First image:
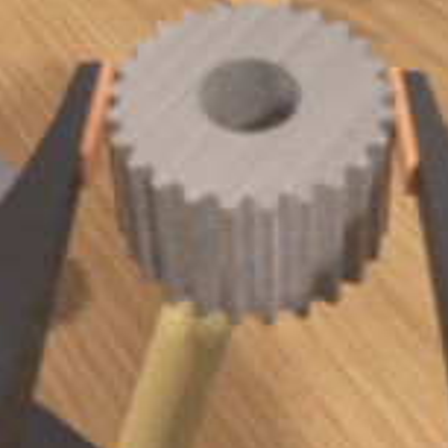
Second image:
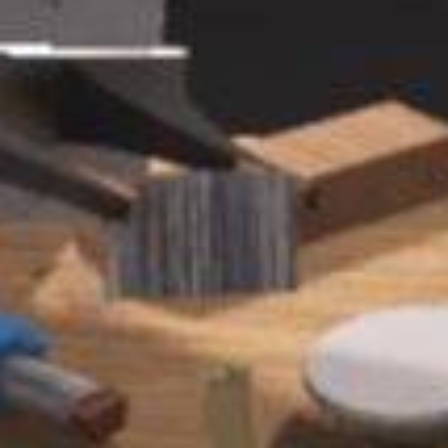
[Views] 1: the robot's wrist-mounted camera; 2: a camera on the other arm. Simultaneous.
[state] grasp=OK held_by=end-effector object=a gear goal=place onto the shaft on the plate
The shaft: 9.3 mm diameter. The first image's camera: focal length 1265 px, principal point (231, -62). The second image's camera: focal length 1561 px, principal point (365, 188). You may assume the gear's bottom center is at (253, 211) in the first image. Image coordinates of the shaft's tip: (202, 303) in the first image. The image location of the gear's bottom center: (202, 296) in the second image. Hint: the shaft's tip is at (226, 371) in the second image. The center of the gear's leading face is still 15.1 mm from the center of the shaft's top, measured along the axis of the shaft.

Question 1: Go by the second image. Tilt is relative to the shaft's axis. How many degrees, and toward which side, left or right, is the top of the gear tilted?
5 degrees, right
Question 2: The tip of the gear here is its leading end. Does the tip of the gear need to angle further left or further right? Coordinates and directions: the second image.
Further right
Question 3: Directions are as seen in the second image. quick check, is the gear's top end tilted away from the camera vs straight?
yes
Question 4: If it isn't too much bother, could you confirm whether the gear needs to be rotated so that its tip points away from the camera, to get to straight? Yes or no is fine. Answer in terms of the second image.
Yes
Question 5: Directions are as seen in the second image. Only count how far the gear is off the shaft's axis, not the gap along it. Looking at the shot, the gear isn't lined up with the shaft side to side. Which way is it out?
Left
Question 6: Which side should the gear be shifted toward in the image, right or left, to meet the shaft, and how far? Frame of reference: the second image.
Right, 2.4 mm
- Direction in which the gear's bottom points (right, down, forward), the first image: [0.03, 0.79, 0.62]
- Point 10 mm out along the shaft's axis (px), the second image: (219, 320)
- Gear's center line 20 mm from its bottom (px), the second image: (197, 178)
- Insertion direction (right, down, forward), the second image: [0.08, 0.92, 0.39]
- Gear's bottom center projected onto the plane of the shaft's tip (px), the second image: (212, 374)
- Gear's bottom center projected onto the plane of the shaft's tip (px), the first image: (219, 312)
